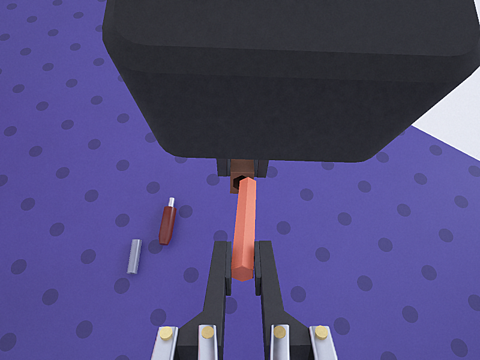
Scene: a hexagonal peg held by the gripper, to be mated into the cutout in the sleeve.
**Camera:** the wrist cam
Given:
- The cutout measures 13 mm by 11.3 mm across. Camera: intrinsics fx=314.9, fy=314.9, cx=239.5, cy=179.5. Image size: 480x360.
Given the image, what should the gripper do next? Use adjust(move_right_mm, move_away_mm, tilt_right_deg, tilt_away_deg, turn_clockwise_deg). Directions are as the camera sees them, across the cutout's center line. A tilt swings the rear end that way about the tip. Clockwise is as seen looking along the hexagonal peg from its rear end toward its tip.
adjust(-4.1, 0.8, 3, -2, 3)

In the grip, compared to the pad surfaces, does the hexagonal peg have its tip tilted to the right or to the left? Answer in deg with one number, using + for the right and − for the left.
3
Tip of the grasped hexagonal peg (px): (248, 184)
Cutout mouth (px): (241, 183)
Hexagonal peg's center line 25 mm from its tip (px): (246, 209)
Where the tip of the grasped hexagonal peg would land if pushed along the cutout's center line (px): (247, 182)
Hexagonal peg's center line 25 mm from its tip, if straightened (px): (248, 208)
